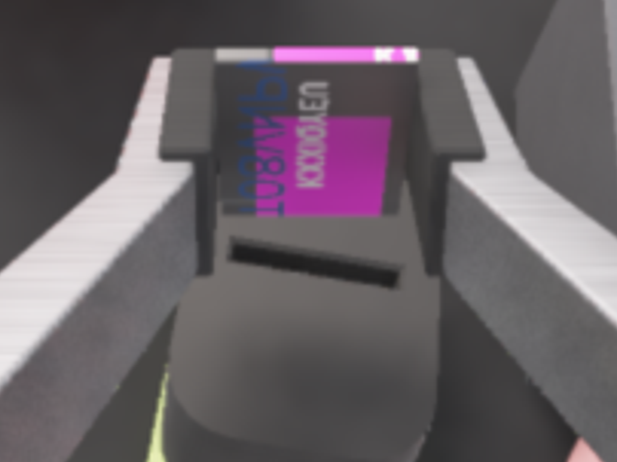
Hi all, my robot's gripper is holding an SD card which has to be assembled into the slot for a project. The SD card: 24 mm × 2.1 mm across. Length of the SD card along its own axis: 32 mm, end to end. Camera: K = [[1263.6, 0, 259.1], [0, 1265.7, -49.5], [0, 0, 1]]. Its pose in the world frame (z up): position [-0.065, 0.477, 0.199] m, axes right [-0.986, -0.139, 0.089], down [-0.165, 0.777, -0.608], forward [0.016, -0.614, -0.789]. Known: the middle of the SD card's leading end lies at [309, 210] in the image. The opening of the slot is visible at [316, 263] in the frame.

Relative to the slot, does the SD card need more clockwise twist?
Yes.
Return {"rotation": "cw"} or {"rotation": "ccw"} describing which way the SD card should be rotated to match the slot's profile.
{"rotation": "cw"}
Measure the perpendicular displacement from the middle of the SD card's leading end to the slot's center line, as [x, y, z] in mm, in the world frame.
[-3.1, -2.8, -0.4]
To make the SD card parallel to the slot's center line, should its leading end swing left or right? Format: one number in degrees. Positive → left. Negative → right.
6
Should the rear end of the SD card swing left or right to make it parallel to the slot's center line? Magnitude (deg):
6° right
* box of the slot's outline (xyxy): [230, 240, 401, 287]
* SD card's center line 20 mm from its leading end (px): [313, 118]
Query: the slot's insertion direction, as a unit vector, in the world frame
[0.00, 0.14, -0.99]
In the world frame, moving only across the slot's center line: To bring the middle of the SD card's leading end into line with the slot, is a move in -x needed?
yes
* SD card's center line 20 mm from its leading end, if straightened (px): [331, 119]
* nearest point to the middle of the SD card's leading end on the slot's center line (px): [333, 196]
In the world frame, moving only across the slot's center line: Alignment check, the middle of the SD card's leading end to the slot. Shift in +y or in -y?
-y
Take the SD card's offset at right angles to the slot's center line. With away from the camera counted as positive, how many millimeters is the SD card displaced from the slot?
-3 mm
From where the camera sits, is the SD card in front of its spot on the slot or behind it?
in front
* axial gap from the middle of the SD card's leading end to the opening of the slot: 17 mm
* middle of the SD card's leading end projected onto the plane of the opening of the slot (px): [293, 277]
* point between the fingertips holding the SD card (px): [312, 107]
